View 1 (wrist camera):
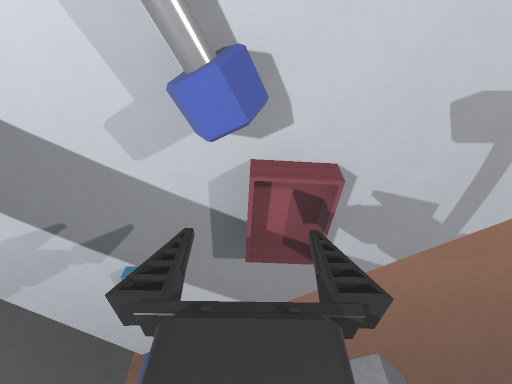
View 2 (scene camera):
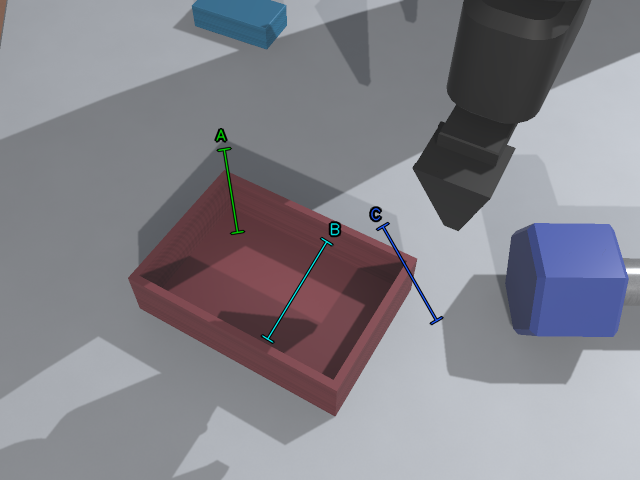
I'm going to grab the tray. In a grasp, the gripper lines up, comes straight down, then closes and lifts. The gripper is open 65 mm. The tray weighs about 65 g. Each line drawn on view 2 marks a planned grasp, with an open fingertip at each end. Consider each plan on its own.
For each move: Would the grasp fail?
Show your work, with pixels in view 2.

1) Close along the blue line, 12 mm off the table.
Open fingertips: (382, 226) and (436, 320)
Way in: clear.
The fingers overlap it by 18 mm from their tips.
They meet a corner or a slope.
That's too steep for friction to hold.
Answer: Yes.

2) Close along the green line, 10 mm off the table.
Open fingertips: (224, 149) and (237, 232)
Way in: clear.
The fingers overlap it by 20 mm from their tips.
Width at the pads: 11 mm
Once gripped, the pads press on it about 20° from head-on.
Weight: about 65 g
Center of mass: (276, 288), 68 mm horizontally from the middle of where it's gripped
The pads can hold that.
Answer: No.
